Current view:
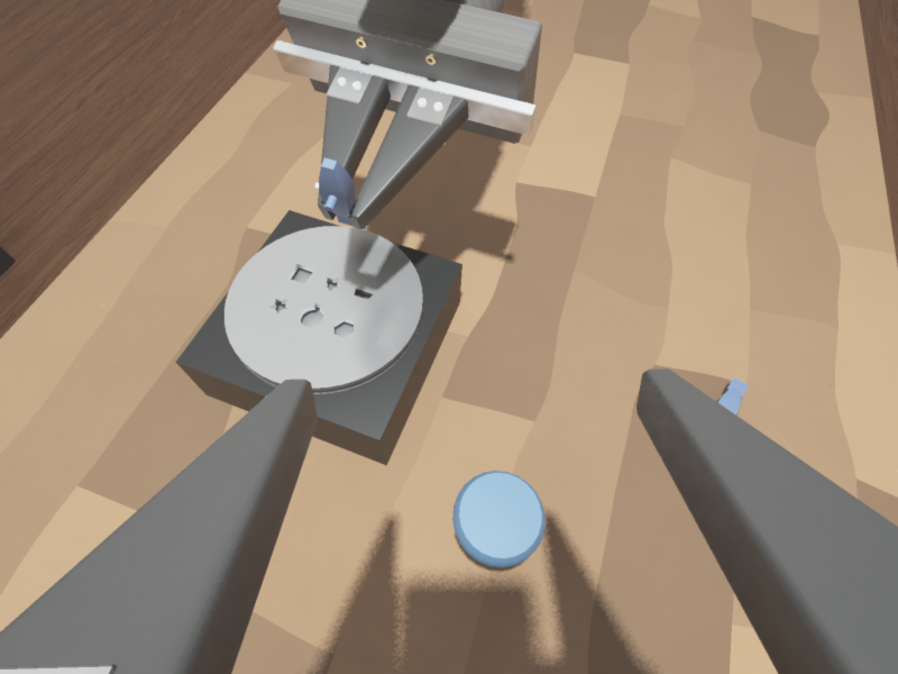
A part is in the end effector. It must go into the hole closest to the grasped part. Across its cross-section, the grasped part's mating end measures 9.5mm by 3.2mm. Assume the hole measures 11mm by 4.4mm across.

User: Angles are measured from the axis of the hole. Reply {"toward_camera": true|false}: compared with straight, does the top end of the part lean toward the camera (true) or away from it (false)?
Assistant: {"toward_camera": true}
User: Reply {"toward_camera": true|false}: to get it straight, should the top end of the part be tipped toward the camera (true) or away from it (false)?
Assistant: {"toward_camera": false}
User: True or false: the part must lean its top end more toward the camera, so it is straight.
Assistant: False
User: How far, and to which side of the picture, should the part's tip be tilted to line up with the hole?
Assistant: 3° to the left
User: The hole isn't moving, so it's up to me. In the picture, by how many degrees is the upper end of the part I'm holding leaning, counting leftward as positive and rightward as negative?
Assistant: 3°
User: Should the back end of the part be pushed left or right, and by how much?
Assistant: Right, 3°
